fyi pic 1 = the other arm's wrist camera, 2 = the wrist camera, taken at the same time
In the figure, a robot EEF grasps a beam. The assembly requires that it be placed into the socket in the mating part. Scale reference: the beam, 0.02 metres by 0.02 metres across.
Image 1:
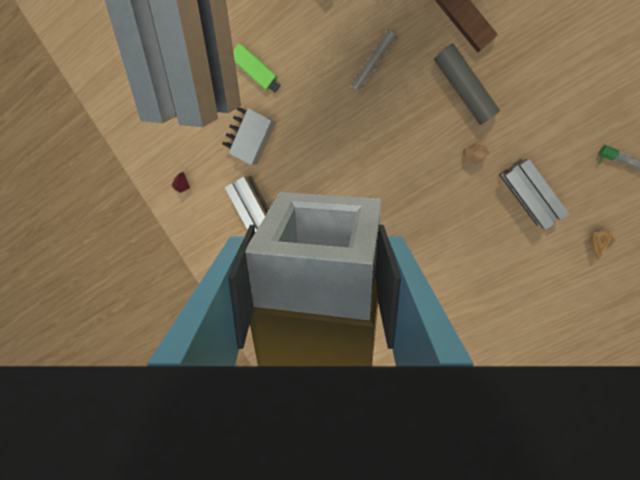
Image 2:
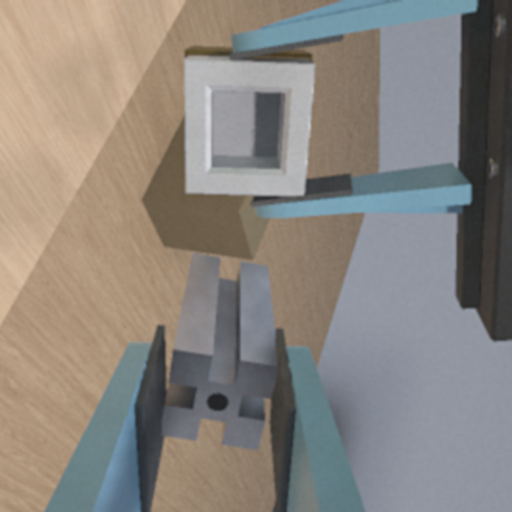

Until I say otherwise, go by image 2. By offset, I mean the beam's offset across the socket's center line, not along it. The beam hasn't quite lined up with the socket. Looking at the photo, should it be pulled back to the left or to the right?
It should be pulled back to the right.
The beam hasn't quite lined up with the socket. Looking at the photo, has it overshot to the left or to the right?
It has overshot to the left.
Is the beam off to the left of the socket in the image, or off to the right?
It's off to the left.
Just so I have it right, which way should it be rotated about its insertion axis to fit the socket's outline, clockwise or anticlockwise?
Anticlockwise
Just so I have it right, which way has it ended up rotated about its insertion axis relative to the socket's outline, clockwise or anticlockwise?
Clockwise
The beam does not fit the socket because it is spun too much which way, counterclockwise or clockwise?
clockwise
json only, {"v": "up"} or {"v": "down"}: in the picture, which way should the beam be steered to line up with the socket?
{"v": "up"}
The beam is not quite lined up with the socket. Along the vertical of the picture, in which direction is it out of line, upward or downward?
Downward
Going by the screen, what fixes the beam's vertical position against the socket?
Bring it higher
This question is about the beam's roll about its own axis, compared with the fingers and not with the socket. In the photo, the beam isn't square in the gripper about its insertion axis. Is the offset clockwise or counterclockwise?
Clockwise
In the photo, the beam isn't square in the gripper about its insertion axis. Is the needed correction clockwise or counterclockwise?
Counterclockwise
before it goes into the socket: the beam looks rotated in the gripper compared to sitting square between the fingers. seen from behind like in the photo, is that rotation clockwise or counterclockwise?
clockwise
